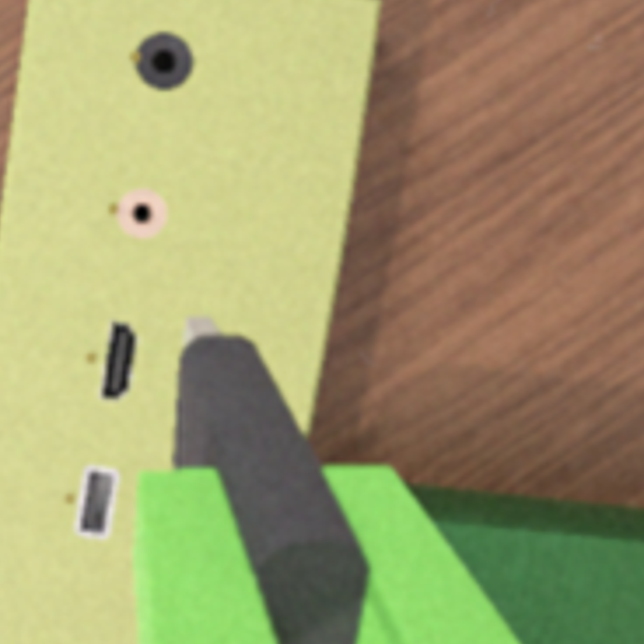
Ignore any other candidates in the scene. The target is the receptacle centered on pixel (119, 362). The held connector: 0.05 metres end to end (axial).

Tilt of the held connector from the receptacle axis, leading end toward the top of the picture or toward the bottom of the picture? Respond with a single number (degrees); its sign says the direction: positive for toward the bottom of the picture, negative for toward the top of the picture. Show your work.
Leading end at [201, 375]
50 mm back along its center line: [303, 639]
If it were straight, that would be at [246, 538]
The difference has a component of 105.9 px toward the bottom of the picture
At about 12.84 px/mm, that's 105.9 / 12.84 = 8.2 mm
Its back end leans asin(8.2 / 50) = 9° that way, so its leading end points toward the top of the picture
Answer: -9
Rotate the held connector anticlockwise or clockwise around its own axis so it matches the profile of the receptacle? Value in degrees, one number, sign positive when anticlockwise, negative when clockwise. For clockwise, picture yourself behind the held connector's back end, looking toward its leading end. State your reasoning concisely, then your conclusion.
Across its leading end, its midline runs from [181, 375] to [221, 375]
Matched to the receptacle, that would run from [181, 373] to [221, 377]
So it's rolled about 7° anticlockwise
Answer: -7
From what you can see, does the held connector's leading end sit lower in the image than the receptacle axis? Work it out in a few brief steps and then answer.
Leading end at [201, 375], receptacle at [119, 362]
Gap along the axis ≈ 83.0 mm
Pushed straight in, it lands at [171, 271]
Its miss has a component of 92.1 px toward the top of the picture
Scale that way ≈ 5.42 px/mm
Offset = 92.1 / 5.42 = 17.0 mm
Answer: no
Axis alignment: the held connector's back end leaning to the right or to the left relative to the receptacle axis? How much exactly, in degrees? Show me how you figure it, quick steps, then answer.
Leading end at [201, 375]
50 mm back along its center line: [303, 639]
If it were straight, that would be at [246, 538]
The difference has a component of 67.7 px to the right
At about 13.77 px/mm, that's 67.7 / 13.77 = 4.9 mm
Its back end leans asin(4.9 / 50) = 6° that way, so its leading end points to the left
Answer: right, 6°
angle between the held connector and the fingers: 0°
